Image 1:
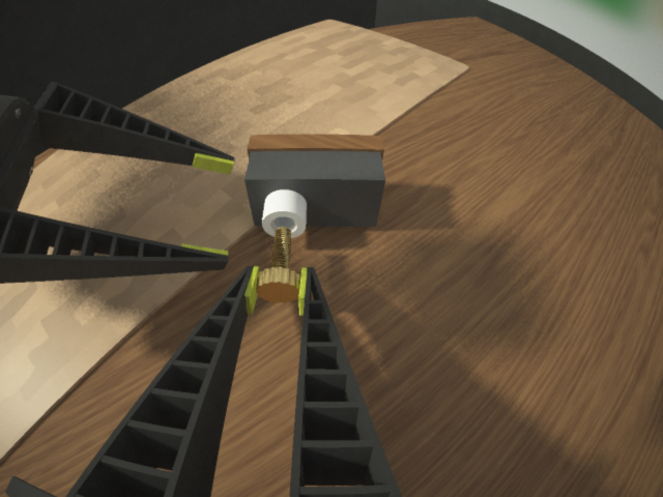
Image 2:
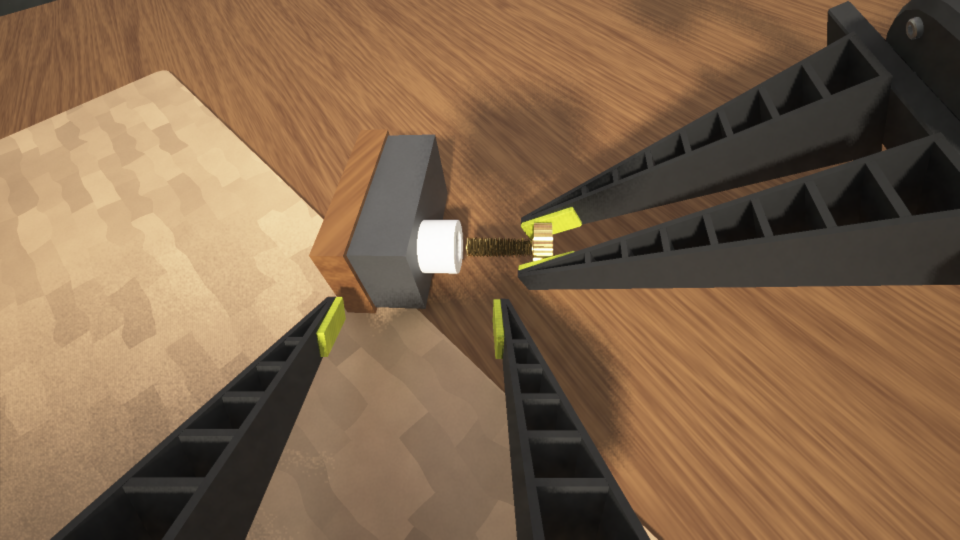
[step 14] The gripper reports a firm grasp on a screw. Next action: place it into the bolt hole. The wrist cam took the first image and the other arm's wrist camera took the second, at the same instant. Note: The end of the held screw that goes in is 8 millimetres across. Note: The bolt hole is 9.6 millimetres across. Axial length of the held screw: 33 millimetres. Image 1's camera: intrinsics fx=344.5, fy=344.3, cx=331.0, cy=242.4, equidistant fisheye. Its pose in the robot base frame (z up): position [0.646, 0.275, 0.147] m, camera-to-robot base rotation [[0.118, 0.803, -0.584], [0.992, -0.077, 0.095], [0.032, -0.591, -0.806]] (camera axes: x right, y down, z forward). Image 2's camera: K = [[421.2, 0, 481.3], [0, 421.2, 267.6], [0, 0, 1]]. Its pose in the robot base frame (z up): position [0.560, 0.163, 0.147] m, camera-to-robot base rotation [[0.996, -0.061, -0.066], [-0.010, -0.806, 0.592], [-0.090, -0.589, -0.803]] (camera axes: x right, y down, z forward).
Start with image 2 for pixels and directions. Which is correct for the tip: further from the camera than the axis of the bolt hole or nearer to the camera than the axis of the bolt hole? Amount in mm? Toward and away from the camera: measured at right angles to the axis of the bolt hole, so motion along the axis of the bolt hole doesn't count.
0.0 mm
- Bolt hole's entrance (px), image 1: (283, 225)
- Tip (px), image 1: (283, 231)
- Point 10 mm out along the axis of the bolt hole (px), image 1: (282, 242)
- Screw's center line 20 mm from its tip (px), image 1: (280, 267)
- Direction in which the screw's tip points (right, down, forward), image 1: [-0.02, -0.80, 0.59]
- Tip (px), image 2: (467, 247)
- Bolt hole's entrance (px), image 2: (458, 246)
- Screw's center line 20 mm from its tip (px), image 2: (518, 247)
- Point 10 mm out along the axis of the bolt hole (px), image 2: (483, 247)
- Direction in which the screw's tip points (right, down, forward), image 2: [-0.99, -0.02, 0.13]
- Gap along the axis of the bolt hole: 3.8 mm
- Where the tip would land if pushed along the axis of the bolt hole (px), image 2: (458, 246)
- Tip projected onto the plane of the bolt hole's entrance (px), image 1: (283, 225)
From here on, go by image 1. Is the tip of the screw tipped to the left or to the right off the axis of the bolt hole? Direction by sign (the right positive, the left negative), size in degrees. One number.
0
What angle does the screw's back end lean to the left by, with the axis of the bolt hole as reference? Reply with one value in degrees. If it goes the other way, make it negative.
0
